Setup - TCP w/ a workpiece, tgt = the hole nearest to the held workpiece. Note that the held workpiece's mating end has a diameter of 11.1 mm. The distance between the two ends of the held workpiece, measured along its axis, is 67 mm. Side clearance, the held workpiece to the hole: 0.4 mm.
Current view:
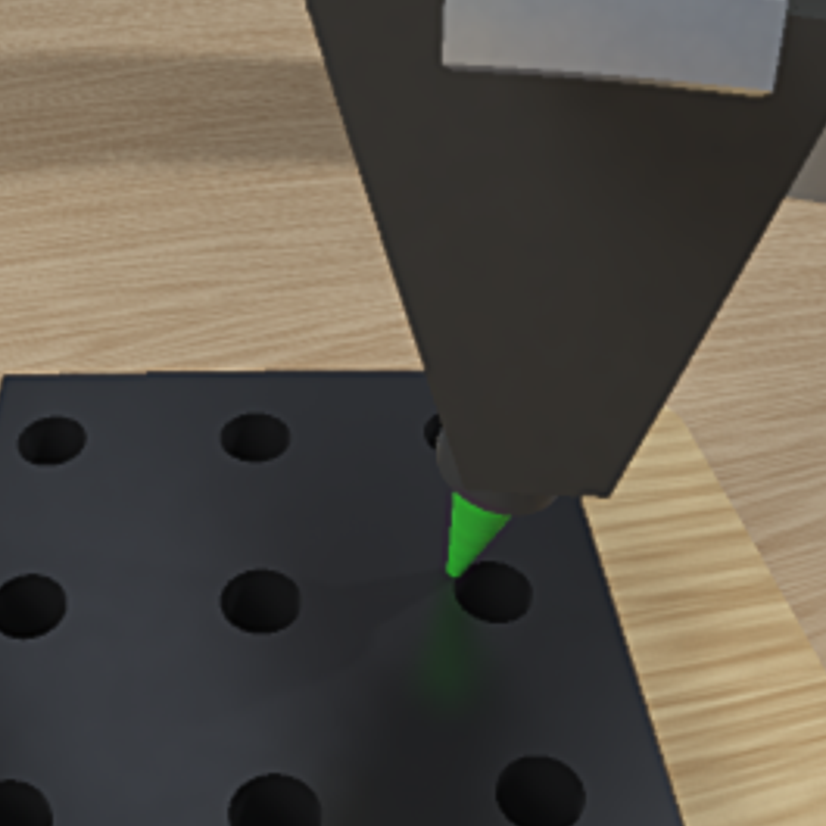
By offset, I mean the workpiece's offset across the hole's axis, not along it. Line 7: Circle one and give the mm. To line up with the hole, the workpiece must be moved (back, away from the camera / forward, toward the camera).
Forward, toward the camera, 2.2 mm
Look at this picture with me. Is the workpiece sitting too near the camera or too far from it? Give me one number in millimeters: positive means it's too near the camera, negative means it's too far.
-2.2 mm
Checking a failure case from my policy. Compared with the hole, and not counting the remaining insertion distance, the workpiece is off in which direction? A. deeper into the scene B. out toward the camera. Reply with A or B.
A
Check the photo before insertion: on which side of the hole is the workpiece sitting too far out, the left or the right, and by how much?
The left, 6.2 mm
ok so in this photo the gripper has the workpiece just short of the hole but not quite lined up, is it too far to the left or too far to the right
too far to the left
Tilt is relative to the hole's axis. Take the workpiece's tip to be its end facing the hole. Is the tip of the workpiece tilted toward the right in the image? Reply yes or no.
no
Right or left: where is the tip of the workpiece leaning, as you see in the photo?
left
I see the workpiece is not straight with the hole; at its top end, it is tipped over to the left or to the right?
It is tipped to the right.
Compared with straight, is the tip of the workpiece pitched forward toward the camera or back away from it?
The tip is pitched back away from the camera.
